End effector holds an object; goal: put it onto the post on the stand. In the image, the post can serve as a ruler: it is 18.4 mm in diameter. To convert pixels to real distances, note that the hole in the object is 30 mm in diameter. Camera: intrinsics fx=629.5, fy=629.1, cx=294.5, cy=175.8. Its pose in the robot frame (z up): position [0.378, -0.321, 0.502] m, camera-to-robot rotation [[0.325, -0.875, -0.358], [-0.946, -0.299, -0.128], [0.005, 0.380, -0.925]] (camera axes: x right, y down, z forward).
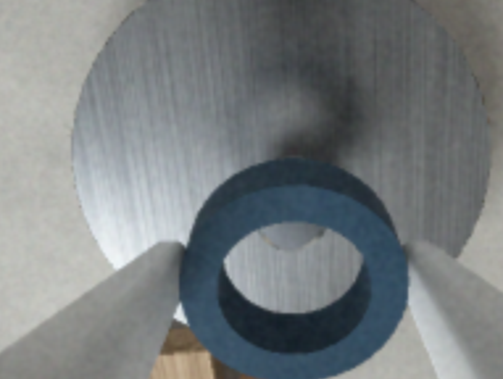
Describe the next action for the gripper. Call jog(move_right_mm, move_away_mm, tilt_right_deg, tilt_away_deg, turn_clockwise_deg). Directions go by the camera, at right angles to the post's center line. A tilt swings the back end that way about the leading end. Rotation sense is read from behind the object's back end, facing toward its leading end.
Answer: jog(-0.4, 1.8, -1, 0, 0)
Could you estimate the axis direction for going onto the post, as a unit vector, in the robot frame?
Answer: [0.00, 0.00, -1.00]
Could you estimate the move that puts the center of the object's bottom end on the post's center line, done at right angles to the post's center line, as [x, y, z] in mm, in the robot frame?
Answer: [-1.9, -0.2, 0.0]
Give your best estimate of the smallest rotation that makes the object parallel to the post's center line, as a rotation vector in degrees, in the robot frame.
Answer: [-1, 0, 0]
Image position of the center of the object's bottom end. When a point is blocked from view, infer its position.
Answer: (293, 254)
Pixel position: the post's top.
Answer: (291, 222)
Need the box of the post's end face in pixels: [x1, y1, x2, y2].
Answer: [261, 195, 320, 248]
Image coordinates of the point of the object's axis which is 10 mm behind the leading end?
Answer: (294, 279)
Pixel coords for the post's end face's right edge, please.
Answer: (320, 222)
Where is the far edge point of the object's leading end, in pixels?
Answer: (293, 340)
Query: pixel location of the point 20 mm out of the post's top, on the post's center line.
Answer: (291, 264)
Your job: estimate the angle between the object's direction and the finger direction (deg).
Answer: 10 degrees
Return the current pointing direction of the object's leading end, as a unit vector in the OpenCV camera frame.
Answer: [-0.02, -0.38, 0.92]
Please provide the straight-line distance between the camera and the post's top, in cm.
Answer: 15.4 cm
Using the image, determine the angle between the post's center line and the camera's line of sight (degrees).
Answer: 27 degrees
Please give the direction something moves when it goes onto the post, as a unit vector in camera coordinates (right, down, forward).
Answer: [-0.01, -0.38, 0.92]
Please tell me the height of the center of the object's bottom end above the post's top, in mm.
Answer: 19.2 mm
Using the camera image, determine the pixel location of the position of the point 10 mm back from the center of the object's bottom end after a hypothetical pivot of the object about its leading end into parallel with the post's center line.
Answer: (293, 279)
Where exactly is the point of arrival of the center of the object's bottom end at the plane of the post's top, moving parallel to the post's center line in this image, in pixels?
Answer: (293, 215)
